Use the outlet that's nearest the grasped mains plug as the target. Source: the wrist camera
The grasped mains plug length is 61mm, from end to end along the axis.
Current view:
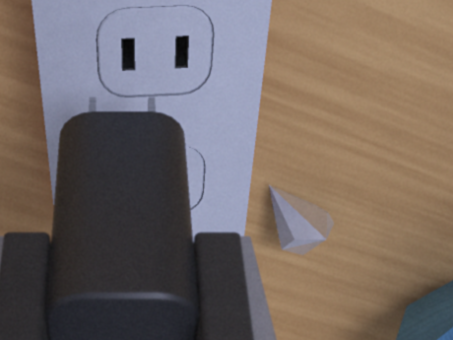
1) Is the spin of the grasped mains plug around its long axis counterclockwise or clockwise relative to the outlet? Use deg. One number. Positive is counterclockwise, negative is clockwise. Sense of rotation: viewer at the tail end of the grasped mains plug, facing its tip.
-1
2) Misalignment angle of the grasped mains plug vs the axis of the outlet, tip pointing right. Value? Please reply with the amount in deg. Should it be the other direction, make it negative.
4
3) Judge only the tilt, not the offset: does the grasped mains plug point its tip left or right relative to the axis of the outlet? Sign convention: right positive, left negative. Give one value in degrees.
4
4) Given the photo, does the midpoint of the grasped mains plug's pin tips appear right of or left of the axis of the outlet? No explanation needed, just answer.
left
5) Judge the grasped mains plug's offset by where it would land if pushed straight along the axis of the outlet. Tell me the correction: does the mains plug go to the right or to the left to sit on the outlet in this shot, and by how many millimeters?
To the right, 9 millimeters
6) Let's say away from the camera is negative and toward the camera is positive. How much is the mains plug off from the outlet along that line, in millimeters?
-2 mm
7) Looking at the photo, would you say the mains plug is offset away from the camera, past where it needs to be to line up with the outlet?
Yes
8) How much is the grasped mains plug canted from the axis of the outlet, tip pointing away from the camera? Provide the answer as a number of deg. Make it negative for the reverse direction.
-9
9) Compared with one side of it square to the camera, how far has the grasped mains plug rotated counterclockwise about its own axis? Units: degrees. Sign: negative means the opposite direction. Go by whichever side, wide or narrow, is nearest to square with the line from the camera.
0
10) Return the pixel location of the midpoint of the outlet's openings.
(155, 53)
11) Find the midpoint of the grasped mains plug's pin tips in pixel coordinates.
(122, 107)
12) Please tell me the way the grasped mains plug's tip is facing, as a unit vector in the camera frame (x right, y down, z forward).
[0.00, -0.80, 0.61]
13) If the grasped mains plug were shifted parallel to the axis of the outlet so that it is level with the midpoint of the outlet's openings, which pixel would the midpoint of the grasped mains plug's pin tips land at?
(118, 68)
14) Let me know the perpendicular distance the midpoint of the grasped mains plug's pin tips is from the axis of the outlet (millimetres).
9 mm
